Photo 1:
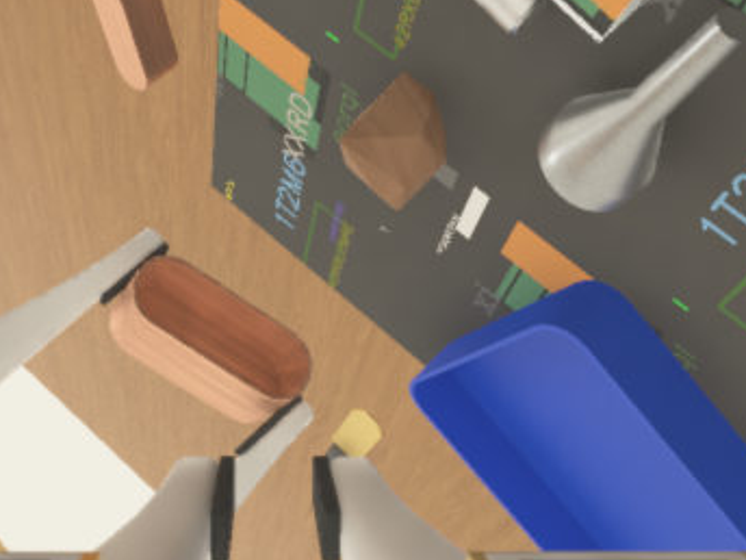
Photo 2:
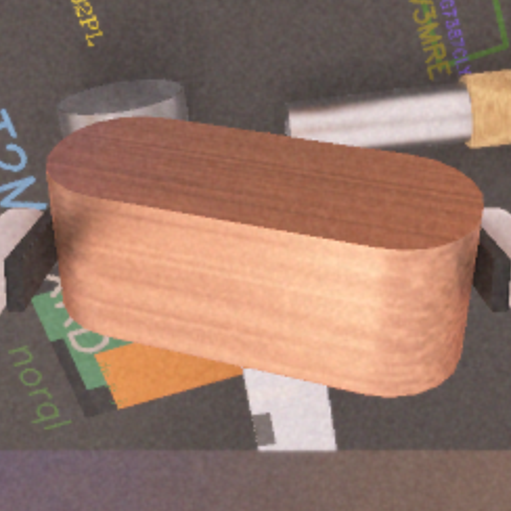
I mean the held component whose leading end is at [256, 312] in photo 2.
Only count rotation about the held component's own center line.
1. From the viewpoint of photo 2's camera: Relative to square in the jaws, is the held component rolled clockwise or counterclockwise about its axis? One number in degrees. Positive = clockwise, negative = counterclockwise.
18
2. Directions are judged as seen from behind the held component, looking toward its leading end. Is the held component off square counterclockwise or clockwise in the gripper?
clockwise
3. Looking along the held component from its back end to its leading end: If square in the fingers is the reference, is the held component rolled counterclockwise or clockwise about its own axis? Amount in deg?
18° clockwise
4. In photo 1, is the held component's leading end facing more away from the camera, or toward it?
toward
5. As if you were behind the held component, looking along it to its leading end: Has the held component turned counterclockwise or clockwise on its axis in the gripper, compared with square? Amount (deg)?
18° clockwise
